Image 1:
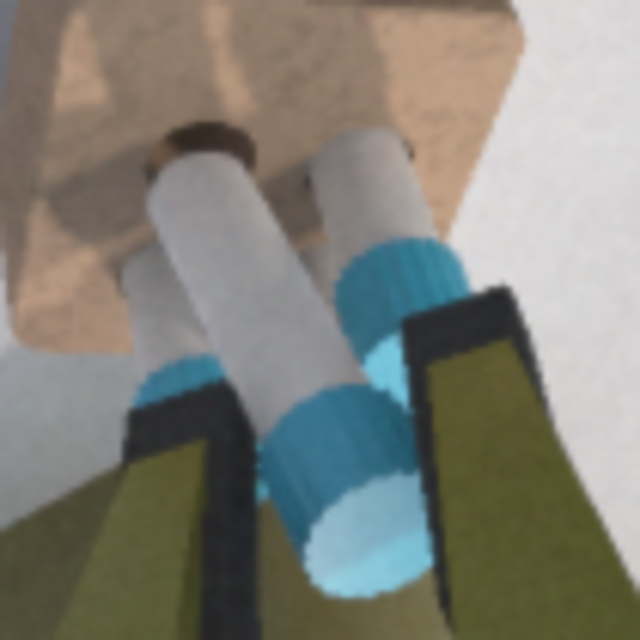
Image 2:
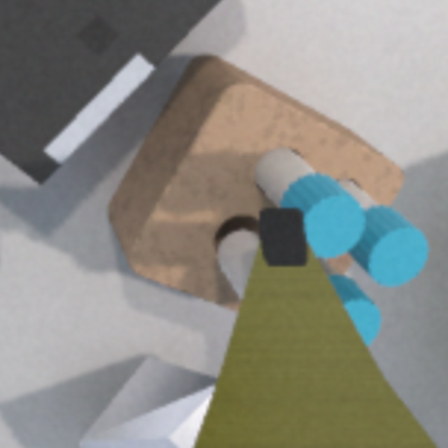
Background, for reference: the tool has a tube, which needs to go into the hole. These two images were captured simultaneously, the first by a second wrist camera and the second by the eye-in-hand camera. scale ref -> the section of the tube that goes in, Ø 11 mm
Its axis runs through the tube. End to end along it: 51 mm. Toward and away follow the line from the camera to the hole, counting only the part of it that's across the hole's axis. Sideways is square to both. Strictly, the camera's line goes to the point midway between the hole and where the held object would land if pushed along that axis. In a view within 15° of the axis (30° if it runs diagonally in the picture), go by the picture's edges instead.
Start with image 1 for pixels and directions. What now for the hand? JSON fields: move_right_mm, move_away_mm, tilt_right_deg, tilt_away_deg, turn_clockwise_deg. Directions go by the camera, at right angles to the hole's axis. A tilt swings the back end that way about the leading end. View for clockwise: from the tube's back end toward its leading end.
{"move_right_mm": 1.1, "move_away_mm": 1.3, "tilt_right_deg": -9, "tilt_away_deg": 8, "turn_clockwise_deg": 0}
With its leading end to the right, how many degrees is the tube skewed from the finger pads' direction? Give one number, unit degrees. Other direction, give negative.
-15
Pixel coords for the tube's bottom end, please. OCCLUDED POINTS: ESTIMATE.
(197, 192)
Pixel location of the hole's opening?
(200, 163)
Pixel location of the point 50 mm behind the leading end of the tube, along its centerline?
(379, 530)
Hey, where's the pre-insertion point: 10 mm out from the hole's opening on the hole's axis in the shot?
(217, 231)
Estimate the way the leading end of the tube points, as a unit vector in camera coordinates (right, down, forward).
[-0.31, -0.56, 0.77]
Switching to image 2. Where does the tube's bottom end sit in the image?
(240, 252)
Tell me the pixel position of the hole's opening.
(239, 238)
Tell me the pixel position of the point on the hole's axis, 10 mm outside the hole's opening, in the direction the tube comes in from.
(254, 258)
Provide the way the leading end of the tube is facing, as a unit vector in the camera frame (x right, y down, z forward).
[-0.21, -0.25, 0.94]
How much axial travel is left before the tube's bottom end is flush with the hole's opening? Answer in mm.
5.2 mm
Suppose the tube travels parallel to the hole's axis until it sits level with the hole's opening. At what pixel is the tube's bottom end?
(233, 242)
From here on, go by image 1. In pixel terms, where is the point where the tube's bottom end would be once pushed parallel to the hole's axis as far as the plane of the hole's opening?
(189, 157)
